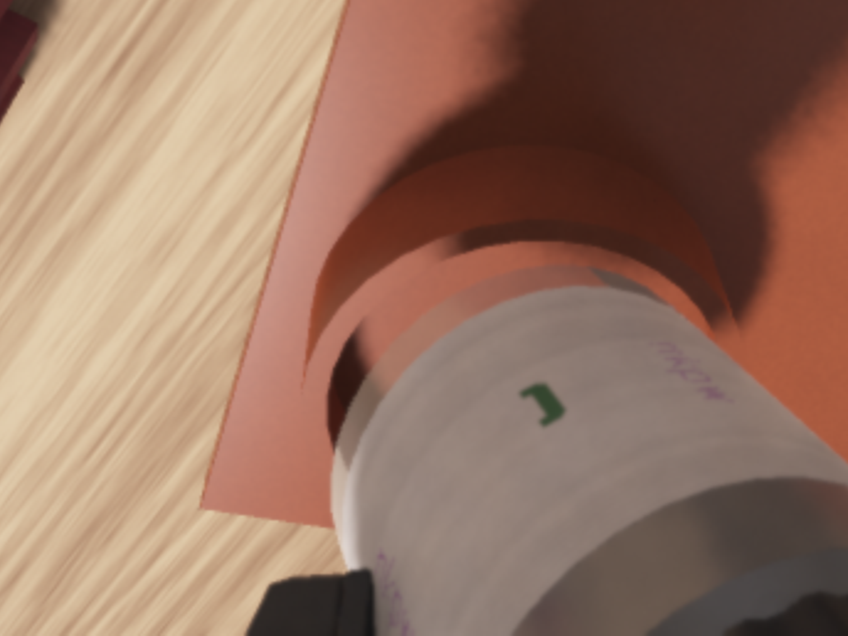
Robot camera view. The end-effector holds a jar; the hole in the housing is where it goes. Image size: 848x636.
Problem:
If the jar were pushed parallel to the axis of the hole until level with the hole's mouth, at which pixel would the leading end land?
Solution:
(516,336)

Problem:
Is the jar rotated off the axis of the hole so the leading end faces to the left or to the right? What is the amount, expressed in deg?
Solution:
15° left

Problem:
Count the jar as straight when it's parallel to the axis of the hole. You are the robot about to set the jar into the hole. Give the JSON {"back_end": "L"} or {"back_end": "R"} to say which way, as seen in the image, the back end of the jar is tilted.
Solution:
{"back_end": "R"}

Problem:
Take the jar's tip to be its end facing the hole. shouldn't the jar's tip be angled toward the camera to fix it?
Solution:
yes

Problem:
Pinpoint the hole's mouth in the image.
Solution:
(528,406)

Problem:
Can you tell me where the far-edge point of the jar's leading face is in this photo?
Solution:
(555,596)

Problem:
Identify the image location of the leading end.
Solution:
(528,447)

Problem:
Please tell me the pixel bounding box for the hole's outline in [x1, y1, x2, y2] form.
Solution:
[327, 242, 723, 551]

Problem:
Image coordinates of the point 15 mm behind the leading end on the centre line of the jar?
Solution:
(589,540)

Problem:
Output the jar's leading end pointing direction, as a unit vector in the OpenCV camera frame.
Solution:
[-0.37, -0.19, 0.91]

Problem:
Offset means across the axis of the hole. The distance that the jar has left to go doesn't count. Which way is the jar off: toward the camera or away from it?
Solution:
Toward the camera, 9.0 mm.

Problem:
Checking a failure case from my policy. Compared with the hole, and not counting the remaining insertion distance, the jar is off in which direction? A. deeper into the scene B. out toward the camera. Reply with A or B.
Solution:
B
